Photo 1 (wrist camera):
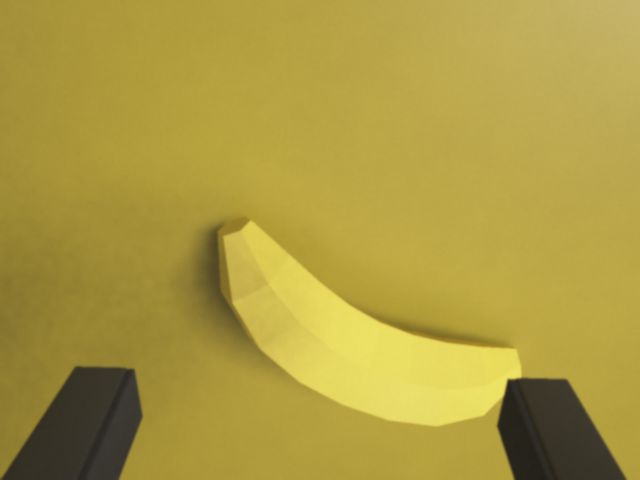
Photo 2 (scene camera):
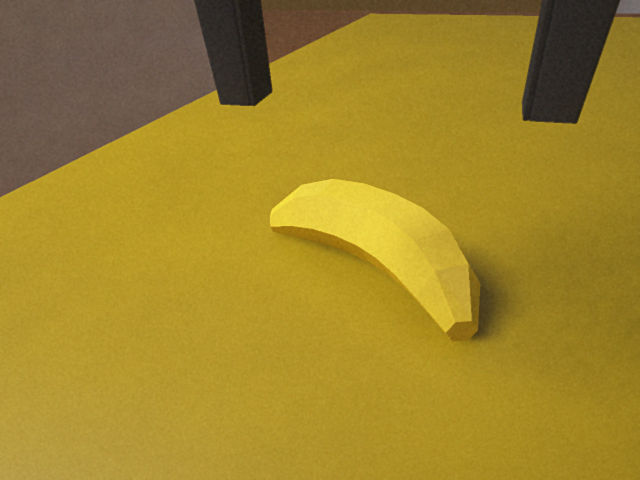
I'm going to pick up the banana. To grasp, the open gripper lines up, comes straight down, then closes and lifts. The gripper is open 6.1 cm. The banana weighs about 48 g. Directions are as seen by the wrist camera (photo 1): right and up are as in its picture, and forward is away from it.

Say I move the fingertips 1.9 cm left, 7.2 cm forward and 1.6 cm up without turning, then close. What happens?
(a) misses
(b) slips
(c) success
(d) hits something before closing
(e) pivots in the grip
b

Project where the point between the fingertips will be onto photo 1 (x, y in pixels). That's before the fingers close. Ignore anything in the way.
[254, 277]

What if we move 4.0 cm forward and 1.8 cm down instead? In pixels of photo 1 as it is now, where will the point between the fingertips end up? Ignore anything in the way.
[320, 429]

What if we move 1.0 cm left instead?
[258, 397]

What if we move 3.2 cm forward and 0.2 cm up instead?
[320, 349]

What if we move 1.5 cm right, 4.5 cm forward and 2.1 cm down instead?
[383, 436]

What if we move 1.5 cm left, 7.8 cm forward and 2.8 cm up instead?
[270, 235]

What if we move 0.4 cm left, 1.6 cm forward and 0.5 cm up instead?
[301, 350]
